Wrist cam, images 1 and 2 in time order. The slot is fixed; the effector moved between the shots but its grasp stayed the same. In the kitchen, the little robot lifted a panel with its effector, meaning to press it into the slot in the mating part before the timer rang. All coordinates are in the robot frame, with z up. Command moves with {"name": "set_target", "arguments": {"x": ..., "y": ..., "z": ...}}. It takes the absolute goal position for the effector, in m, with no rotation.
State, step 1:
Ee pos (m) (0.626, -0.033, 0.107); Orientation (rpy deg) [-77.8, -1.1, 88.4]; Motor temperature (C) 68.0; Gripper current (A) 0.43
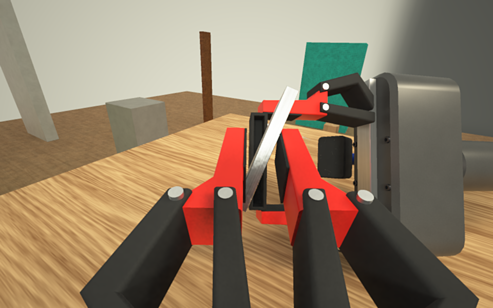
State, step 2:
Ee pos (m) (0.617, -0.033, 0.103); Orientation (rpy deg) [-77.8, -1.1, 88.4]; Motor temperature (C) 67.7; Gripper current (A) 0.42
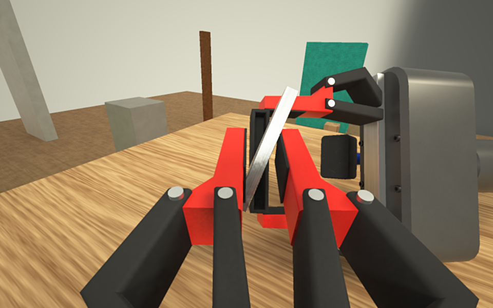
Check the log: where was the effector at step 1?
(0.626, -0.033, 0.107)
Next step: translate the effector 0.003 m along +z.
{"name": "set_target", "arguments": {"x": 0.617, "y": -0.033, "z": 0.106}}
